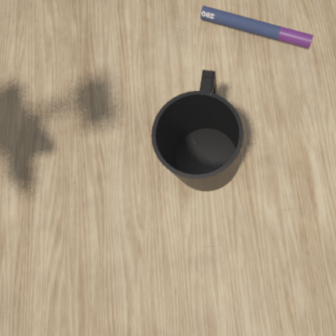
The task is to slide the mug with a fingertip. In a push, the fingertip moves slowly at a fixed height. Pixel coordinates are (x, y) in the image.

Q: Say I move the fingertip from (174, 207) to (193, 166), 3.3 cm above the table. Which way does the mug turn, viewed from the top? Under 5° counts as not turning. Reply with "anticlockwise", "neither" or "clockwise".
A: neither
